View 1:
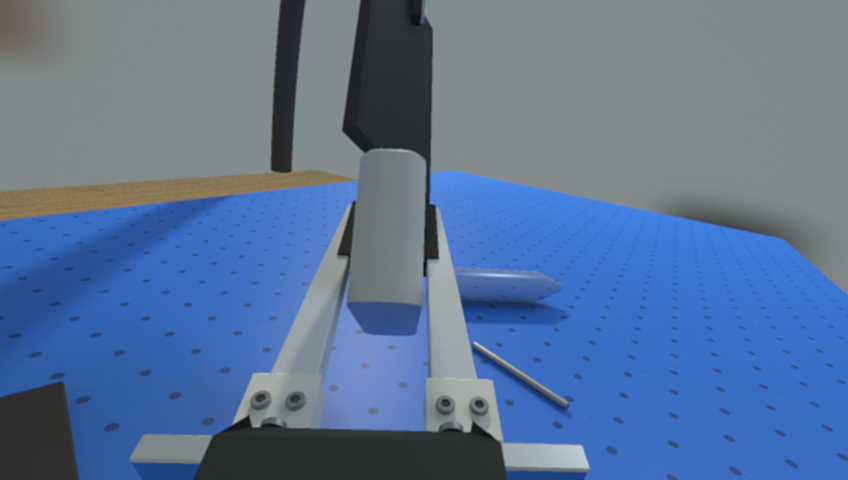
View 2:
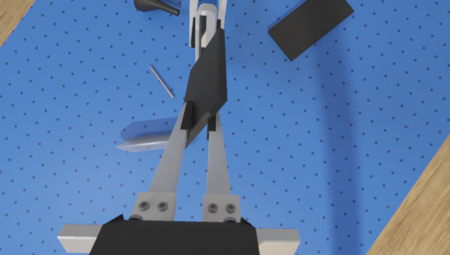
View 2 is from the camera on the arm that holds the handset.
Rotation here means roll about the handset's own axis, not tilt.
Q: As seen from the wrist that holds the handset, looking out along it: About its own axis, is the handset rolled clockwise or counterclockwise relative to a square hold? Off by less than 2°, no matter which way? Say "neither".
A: Clockwise
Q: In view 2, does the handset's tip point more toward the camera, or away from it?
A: Away
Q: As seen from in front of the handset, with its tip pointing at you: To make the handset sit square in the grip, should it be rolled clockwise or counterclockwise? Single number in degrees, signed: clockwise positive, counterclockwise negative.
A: 30
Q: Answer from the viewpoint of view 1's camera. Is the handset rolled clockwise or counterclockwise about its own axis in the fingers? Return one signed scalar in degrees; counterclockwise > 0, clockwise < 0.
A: 30
